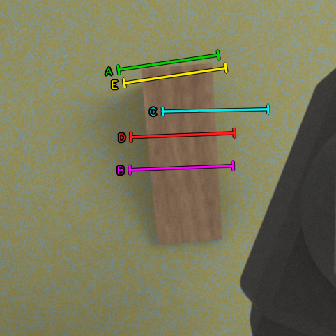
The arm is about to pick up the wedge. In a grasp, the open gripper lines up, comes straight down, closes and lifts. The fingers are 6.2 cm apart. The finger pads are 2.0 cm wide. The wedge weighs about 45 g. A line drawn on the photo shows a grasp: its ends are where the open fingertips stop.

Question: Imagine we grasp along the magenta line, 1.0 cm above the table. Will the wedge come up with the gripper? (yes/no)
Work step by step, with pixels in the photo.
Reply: Open fingertips: (129, 169) and (233, 165)
Way in: clear.
The fingers overlap it by 1.1 cm from their tips.
Width at the pads: 3.9 cm
Once gripped, the pads press on it head-on.
Weight: about 45 g
Center of mass: (181, 136), 1.8 cm horizontally from the middle of where it's gripped
The pads can hold that.
Answer: yes
